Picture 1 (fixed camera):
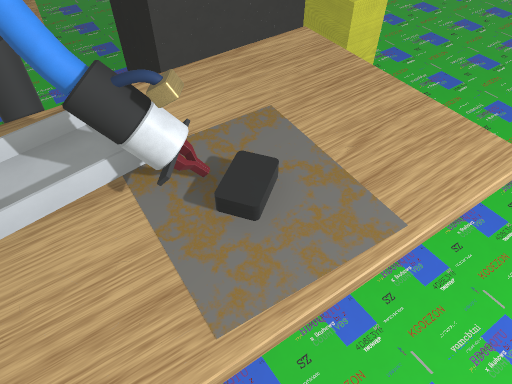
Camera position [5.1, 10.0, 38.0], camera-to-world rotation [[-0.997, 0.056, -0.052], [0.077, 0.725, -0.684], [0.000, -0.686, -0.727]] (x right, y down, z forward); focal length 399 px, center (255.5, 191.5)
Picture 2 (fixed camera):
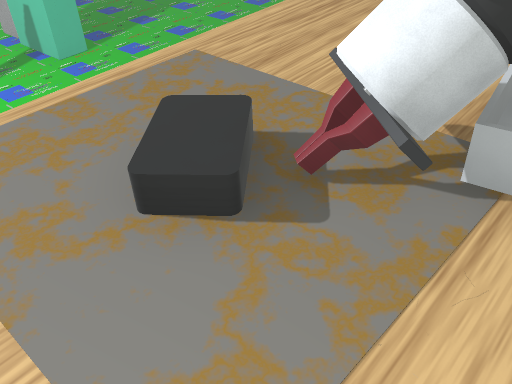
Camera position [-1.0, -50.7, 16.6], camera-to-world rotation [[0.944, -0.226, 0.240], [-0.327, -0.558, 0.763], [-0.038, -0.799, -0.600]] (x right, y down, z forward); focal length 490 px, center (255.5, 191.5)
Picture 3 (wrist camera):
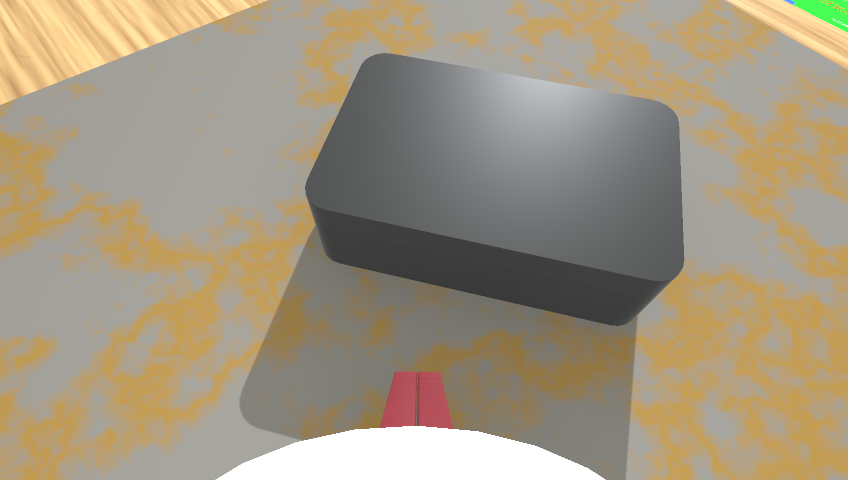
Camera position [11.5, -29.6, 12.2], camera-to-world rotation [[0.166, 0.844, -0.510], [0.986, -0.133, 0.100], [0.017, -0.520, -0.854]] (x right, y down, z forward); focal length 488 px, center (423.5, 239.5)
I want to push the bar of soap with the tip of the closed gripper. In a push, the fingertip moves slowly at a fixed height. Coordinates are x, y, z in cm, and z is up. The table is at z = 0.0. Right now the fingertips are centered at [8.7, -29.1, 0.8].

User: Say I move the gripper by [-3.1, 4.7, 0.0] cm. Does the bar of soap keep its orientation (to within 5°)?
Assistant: No

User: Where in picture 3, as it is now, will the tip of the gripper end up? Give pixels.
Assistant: [568, 251]
